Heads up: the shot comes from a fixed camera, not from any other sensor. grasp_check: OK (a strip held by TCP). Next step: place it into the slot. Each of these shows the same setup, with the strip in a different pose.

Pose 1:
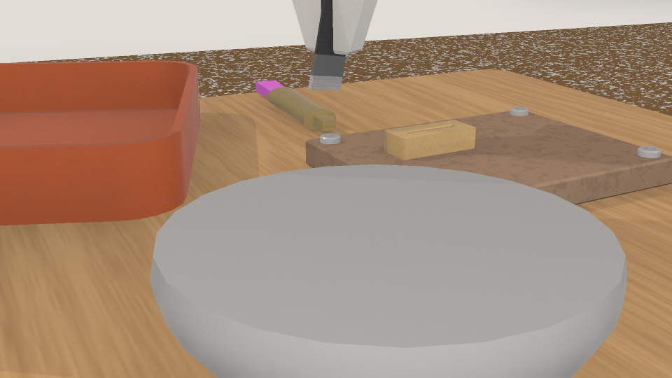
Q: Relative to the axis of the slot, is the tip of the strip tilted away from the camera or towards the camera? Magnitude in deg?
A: 7° towards
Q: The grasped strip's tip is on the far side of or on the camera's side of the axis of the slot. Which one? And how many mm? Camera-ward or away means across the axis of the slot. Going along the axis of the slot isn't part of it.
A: 4 mm to the far side
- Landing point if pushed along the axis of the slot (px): (324, 123)
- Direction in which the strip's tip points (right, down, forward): [-0.17, 0.96, 0.21]

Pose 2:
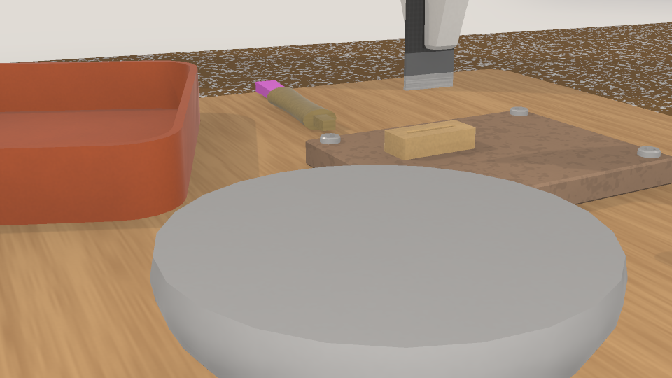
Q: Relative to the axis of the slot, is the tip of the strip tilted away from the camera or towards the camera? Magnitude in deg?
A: 3° towards
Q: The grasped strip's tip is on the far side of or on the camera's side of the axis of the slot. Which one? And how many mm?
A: 6 mm to the camera's side
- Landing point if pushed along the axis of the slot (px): (426, 134)
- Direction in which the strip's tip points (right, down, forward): [0.00, 0.96, 0.29]

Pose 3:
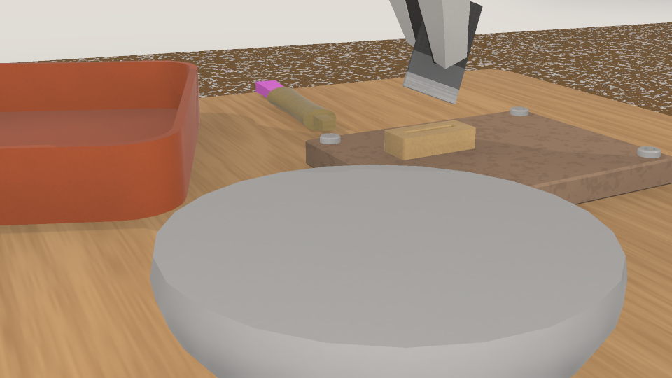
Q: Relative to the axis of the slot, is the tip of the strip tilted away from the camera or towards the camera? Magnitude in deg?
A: 24° towards
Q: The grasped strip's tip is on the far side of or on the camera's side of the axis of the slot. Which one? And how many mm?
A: 13 mm to the camera's side
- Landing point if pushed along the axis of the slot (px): (427, 140)
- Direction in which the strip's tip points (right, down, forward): [-0.28, 0.96, -0.04]

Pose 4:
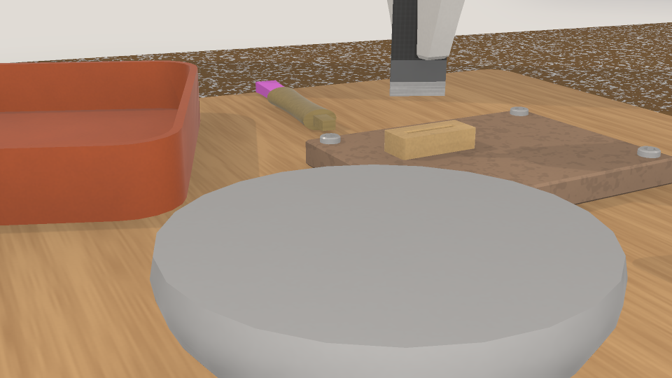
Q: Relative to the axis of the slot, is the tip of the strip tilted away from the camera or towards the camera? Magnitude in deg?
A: 1° towards
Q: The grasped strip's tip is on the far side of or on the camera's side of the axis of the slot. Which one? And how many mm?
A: 4 mm to the camera's side
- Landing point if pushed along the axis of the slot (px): (415, 131)
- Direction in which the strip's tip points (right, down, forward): [-0.02, 0.95, 0.32]
